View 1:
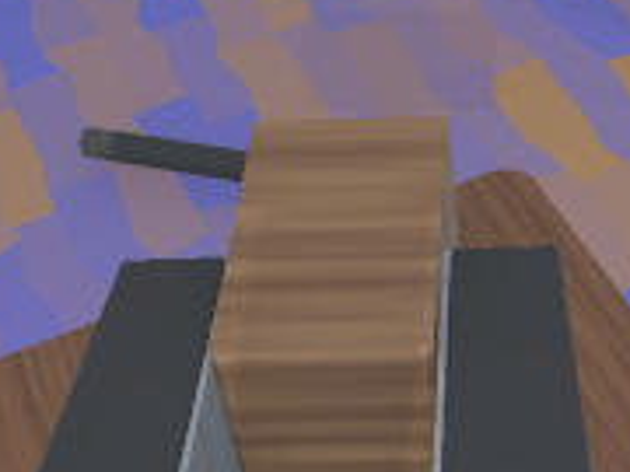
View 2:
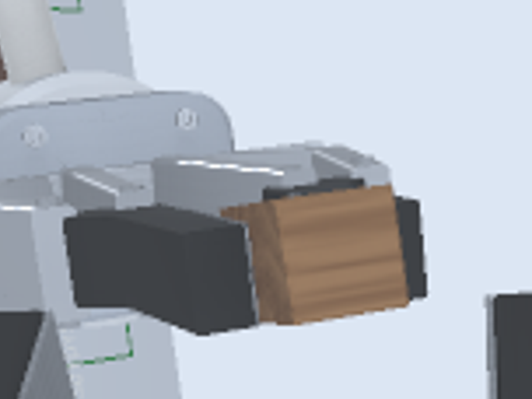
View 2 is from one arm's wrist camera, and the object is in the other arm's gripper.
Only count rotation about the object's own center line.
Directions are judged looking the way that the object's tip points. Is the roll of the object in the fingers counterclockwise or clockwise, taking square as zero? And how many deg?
0°
